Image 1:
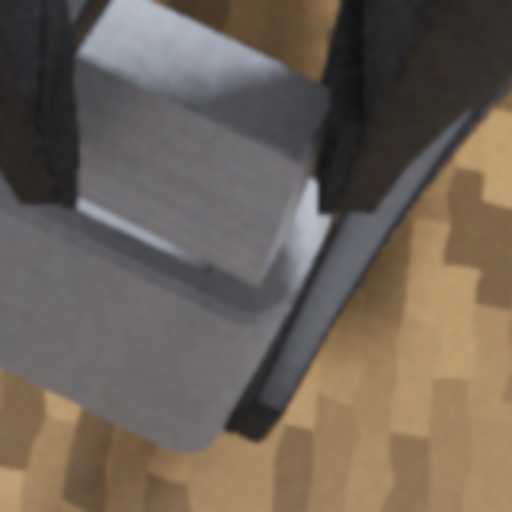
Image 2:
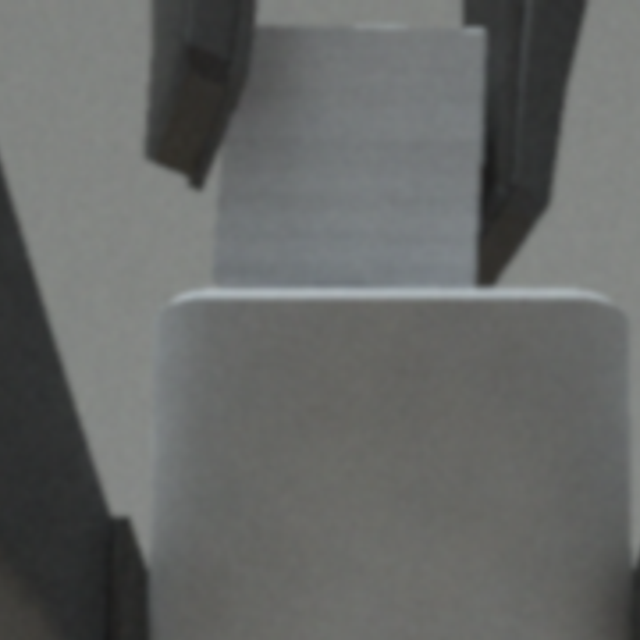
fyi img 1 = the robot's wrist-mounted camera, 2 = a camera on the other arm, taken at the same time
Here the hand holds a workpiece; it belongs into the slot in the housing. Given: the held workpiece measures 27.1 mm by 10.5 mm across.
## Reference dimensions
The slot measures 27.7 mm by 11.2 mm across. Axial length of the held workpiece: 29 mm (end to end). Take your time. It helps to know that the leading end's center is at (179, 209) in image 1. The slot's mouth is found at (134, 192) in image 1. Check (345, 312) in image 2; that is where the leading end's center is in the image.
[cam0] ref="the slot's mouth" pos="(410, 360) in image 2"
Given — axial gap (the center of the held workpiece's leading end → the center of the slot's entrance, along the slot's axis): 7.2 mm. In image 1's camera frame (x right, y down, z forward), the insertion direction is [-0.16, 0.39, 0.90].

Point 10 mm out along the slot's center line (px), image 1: (146, 151)
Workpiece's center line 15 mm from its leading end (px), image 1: (193, 145)
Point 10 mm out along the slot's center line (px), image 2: (410, 268)
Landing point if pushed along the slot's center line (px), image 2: (345, 378)
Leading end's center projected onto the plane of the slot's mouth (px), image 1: (170, 237)

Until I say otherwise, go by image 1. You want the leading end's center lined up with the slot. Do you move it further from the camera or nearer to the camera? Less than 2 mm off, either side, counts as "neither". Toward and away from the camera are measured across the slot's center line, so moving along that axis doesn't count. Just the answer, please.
Further

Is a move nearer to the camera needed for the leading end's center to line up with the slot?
No

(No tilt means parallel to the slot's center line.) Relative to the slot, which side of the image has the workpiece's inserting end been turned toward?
Right

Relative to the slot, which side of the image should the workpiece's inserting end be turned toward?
Left

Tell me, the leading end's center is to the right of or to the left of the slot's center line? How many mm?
6.2 mm right

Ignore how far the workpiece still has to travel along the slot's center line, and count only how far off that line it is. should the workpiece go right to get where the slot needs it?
no

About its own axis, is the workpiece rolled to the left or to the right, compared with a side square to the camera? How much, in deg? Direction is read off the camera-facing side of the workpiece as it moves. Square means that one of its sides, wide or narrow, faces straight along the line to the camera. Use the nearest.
16° left

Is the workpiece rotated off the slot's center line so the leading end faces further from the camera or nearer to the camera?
Further

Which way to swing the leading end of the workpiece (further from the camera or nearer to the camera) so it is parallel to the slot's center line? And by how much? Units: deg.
2° nearer

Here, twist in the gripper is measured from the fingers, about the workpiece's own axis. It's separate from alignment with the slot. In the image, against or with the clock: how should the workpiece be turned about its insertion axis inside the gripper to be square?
against the clock

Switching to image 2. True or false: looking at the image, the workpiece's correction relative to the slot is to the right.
True

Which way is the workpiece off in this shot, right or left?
It's off to the left.
